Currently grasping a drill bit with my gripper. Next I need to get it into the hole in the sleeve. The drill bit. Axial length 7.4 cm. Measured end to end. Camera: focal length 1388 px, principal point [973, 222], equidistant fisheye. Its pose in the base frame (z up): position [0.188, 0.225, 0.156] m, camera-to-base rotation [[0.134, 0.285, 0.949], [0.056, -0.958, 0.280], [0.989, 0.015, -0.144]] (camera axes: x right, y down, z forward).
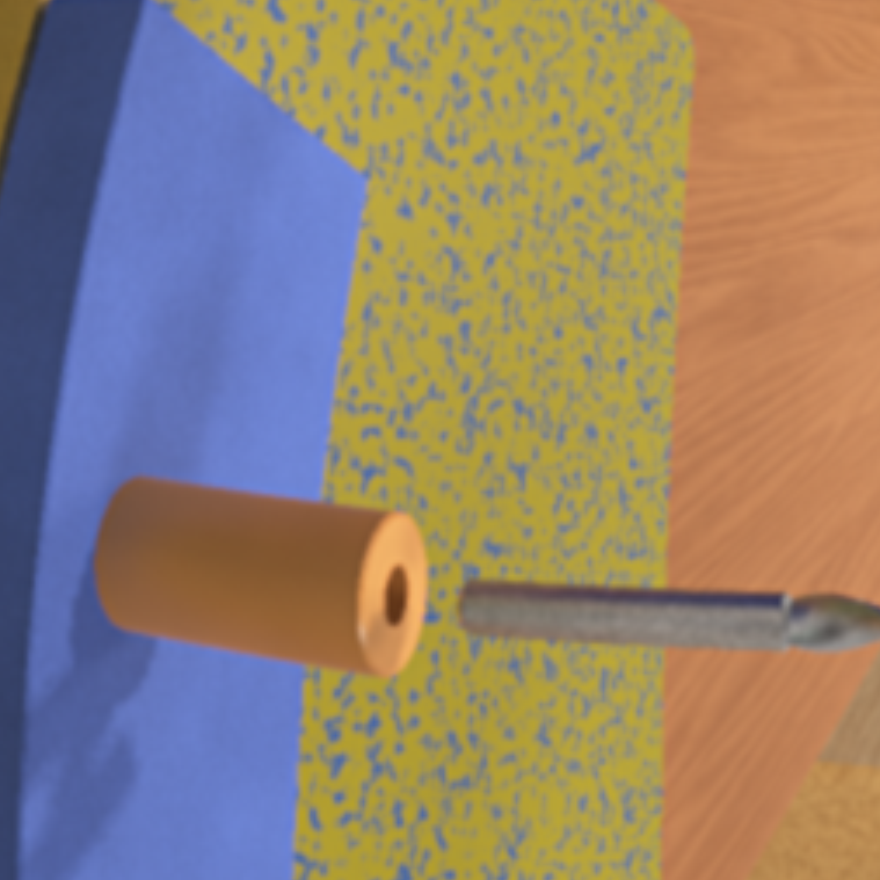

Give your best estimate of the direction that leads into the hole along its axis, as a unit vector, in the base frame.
[-0.15, 0.00, -0.99]

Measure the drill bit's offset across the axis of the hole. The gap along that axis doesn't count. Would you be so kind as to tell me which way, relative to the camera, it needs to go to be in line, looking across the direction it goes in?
Toward the camera

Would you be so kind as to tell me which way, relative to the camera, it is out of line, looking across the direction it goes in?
Away from the camera

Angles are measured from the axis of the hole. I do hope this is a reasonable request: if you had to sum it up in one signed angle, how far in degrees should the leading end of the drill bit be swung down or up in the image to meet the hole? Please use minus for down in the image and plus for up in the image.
+3°

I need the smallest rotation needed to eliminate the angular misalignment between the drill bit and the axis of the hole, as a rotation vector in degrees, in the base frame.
[3, 1, 0]

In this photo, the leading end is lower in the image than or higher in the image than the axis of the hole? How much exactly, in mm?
0.1 mm lower

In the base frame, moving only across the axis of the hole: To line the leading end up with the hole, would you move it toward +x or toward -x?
-x

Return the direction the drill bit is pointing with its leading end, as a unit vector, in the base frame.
[-0.13, -0.06, -0.99]

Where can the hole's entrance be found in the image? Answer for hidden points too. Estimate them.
[396, 595]

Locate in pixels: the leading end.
[465, 606]

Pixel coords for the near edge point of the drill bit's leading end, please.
[457, 605]

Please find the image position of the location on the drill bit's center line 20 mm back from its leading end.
[657, 617]

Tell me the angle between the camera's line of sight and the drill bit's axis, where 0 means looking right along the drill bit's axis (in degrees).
69

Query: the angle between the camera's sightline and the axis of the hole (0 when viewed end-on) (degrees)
67

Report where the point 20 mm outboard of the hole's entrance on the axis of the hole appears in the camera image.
[584, 619]

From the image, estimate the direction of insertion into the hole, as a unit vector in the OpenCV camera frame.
[-1.00, -0.06, 0.00]

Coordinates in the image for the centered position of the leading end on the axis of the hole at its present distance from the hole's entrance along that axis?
[459, 604]

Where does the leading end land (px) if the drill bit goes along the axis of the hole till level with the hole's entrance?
[403, 597]

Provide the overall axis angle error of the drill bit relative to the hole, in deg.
3
